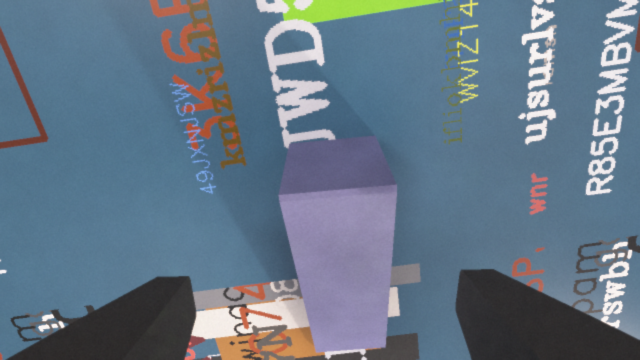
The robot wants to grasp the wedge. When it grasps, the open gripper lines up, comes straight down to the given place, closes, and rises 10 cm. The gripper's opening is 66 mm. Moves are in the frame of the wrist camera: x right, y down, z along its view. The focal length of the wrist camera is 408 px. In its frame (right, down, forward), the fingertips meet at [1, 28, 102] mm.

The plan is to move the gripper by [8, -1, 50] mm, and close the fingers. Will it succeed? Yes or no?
Yes
